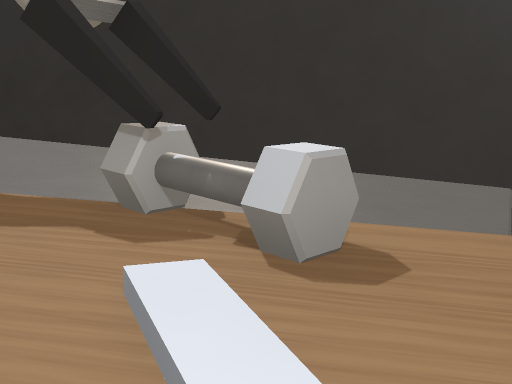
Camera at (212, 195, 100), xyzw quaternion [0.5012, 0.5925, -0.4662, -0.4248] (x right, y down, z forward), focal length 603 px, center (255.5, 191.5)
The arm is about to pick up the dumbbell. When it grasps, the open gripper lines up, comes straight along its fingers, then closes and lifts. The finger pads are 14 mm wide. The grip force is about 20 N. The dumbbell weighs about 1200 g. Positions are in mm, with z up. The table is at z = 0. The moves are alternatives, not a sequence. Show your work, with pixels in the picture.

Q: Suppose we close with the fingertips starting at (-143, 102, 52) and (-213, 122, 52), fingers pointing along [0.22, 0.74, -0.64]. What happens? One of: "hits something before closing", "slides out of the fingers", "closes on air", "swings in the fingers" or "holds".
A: Open fingertips: (181, 144) and (234, 133)
Their height above the table: 52 mm
Way in: clear.
Between the pads: nothing. They close 5 mm to the side of it.
Answer: closes on air

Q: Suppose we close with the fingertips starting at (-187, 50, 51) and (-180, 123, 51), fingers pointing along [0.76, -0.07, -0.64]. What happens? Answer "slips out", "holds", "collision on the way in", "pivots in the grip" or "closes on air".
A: Open fingertips: (124, 134) and (226, 141)
Their height above the table: 51 mm
Way in: a finger hits the dumbbell at (129, 127).
Answer: collision on the way in
